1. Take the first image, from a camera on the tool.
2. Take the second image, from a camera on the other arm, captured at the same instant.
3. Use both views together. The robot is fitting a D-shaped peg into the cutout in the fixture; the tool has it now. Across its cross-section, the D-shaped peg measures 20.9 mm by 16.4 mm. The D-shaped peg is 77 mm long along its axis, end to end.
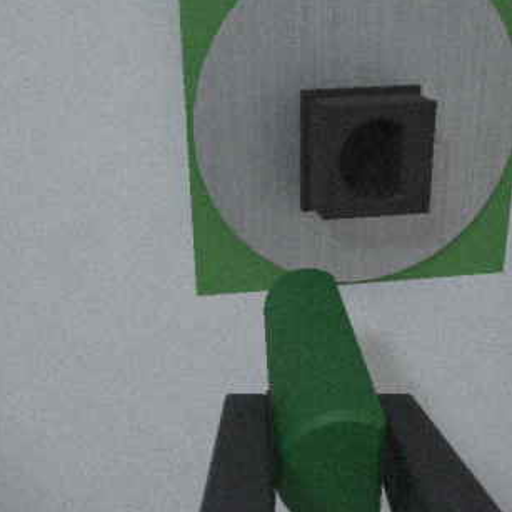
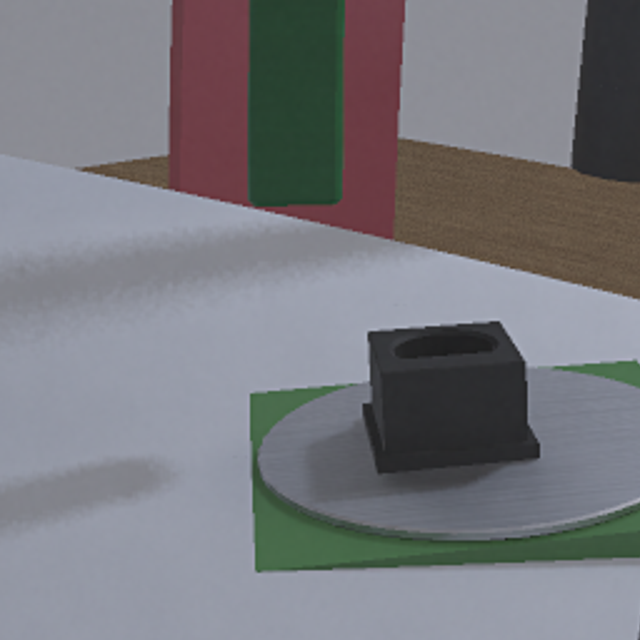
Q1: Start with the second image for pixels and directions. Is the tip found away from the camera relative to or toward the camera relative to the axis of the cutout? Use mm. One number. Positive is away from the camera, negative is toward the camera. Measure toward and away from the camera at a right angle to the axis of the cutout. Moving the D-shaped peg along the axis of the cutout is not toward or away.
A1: 23.3

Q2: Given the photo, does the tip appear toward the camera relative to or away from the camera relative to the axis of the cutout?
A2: Away

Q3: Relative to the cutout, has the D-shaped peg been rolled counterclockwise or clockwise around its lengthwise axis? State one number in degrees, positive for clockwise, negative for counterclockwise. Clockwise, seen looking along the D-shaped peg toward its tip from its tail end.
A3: 2

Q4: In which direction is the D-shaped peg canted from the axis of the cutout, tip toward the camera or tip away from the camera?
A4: Toward

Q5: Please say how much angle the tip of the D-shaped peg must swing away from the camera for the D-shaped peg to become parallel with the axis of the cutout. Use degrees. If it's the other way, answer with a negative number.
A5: 9

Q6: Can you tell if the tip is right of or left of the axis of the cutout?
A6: Left

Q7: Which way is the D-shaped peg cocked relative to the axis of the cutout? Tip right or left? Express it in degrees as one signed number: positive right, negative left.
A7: -2

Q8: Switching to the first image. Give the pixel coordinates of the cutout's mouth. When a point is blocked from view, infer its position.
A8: (379, 162)

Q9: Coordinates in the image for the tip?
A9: (306, 308)

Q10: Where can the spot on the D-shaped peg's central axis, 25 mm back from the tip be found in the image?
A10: (315, 347)

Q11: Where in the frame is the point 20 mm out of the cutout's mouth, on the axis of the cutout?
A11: (405, 178)

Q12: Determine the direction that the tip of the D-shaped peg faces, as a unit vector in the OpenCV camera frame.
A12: [0.00, -0.35, 0.94]

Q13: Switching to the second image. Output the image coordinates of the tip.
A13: (295, 204)

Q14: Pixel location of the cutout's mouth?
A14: (443, 345)

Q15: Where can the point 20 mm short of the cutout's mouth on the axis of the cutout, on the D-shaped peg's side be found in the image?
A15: (440, 252)

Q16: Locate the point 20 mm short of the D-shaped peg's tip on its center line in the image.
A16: (295, 113)

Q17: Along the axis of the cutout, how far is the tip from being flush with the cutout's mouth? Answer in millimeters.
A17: 27.1 mm

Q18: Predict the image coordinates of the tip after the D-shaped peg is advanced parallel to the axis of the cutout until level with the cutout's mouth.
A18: (302, 322)

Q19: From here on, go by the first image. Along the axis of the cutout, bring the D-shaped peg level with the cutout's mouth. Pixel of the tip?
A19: (285, 272)

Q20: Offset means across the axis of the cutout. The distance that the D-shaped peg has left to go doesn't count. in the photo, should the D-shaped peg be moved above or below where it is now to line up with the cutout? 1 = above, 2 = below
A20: 1

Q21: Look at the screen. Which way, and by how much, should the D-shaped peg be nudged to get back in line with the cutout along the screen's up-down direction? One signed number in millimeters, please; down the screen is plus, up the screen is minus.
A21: -29.2 mm
